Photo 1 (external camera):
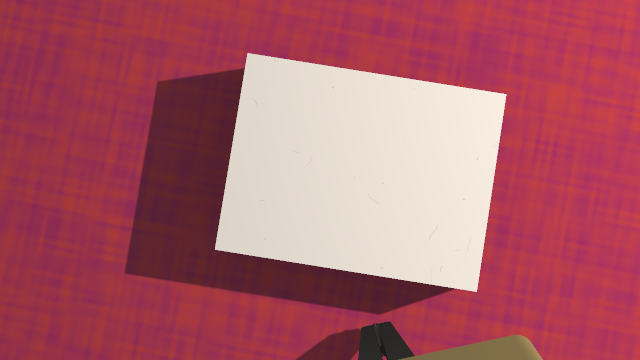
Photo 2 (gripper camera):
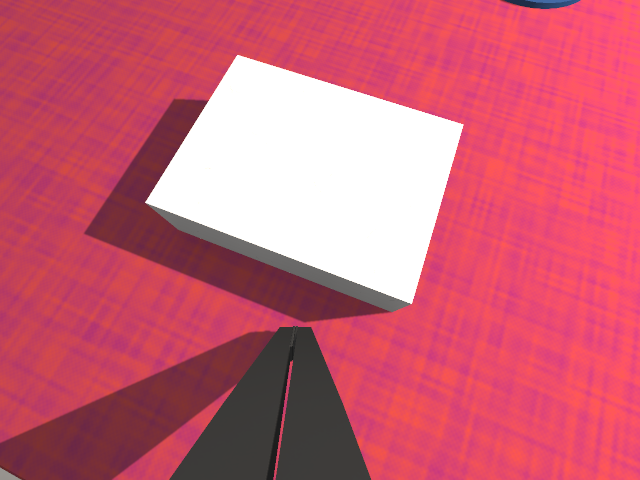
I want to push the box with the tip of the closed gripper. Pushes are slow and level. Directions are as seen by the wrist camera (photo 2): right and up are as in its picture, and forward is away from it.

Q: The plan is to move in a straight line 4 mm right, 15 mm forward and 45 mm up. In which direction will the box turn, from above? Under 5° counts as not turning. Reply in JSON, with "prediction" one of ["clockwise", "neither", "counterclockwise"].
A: {"prediction": "neither"}
